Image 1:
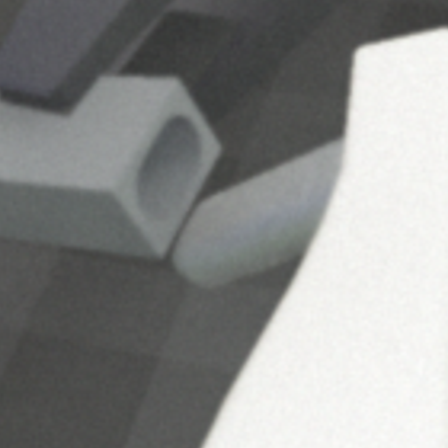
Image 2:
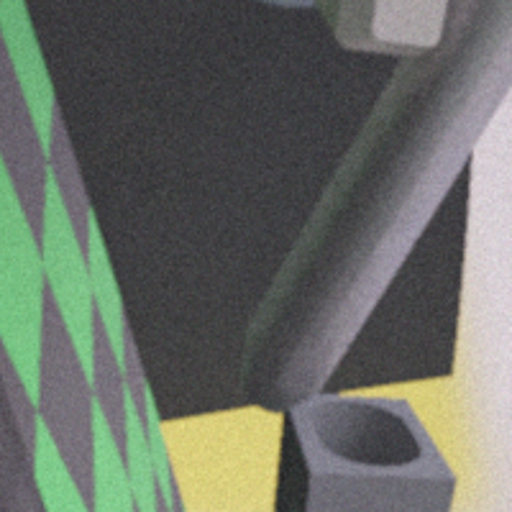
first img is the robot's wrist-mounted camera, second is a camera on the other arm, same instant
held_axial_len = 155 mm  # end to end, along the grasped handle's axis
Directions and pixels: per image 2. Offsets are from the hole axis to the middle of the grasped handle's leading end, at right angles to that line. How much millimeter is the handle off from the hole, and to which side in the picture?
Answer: 10.3 mm to the left
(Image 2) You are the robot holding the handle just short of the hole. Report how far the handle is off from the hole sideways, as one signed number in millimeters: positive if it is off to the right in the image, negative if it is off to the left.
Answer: -10.3 mm
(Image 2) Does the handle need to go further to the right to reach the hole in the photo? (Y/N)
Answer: Y
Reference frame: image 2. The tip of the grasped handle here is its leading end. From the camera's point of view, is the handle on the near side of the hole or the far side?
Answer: The far side.
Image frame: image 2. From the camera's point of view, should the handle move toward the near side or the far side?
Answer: Toward the near side.
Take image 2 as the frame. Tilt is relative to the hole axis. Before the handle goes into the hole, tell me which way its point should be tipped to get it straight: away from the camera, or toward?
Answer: Toward
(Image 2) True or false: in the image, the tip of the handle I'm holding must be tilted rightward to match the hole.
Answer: True
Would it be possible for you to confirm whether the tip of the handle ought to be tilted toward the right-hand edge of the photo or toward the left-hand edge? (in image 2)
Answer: It ought to be tilted toward the right-hand edge.
